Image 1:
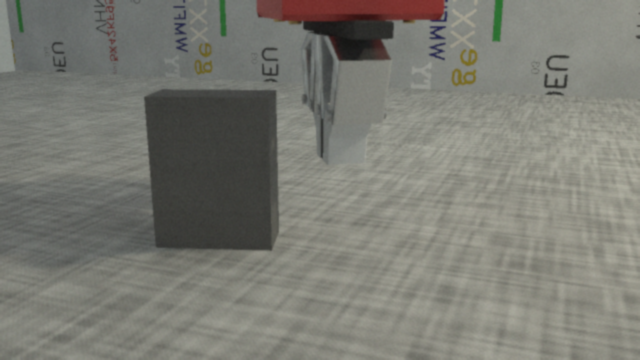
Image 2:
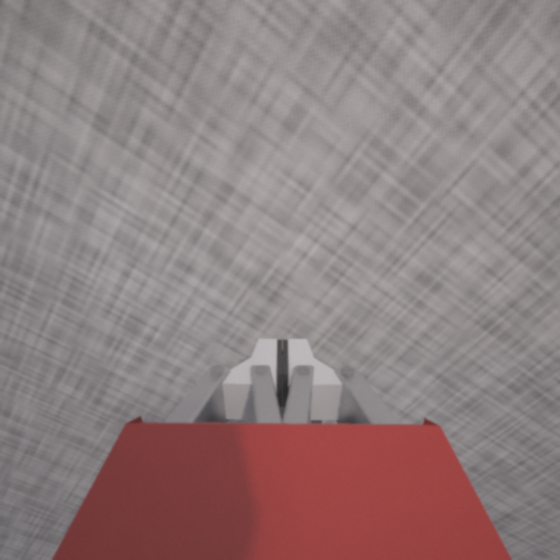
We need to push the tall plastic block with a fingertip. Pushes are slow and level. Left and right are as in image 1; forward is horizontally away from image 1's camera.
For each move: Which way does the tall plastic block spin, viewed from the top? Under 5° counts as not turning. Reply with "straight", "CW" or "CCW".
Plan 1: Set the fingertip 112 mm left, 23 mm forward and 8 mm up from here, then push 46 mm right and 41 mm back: CCW
